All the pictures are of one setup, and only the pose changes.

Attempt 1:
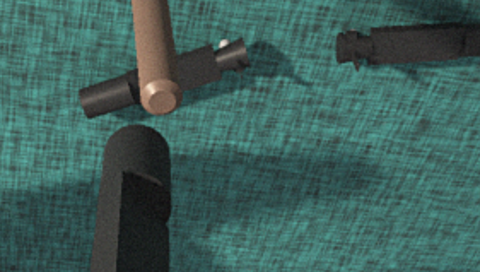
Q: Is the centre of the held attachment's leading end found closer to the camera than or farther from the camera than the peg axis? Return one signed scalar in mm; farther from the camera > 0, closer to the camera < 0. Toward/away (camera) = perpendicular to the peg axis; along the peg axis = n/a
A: 2.4
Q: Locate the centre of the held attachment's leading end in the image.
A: [137, 154]

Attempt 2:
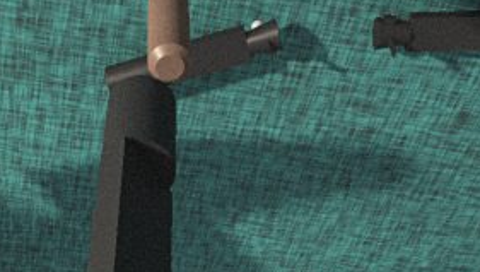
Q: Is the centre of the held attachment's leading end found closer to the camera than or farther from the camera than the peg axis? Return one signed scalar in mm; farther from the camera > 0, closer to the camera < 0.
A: 2.1
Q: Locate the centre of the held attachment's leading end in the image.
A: [142, 105]

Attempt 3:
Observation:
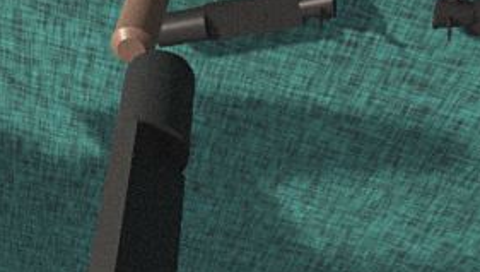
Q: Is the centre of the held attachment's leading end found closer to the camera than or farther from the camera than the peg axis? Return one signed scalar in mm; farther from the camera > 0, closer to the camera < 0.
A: -4.4
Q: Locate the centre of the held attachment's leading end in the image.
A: [160, 80]

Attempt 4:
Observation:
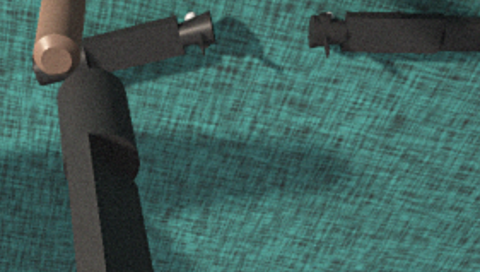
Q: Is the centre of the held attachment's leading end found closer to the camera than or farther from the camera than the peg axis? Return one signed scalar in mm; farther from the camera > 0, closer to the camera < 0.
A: 6.9
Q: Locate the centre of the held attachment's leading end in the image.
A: [92, 98]

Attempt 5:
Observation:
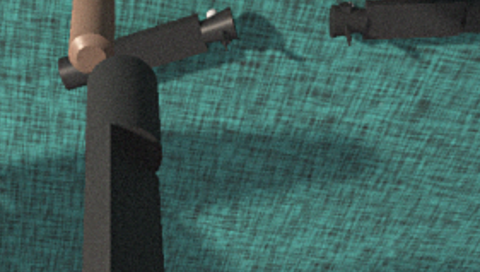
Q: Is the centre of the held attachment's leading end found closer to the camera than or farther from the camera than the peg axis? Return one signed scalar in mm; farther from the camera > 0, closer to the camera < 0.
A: 1.8
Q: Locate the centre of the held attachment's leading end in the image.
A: [122, 85]

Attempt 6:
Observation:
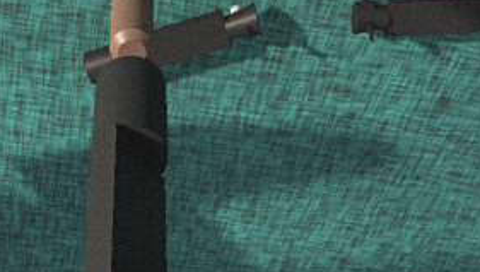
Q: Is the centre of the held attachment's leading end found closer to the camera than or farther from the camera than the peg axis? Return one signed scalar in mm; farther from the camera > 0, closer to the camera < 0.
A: 0.0
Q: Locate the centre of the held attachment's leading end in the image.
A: [131, 85]

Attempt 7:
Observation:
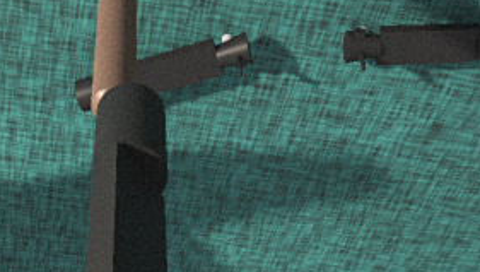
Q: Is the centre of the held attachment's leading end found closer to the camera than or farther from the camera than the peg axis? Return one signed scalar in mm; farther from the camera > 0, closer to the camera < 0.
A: -1.4
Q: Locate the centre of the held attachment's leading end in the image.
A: [130, 113]

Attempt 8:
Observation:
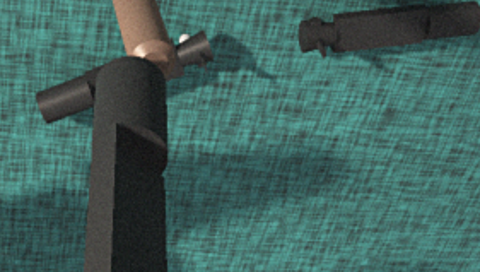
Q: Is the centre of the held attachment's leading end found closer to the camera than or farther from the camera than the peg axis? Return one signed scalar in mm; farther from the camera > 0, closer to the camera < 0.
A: 1.0
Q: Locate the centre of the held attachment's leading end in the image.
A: [131, 85]
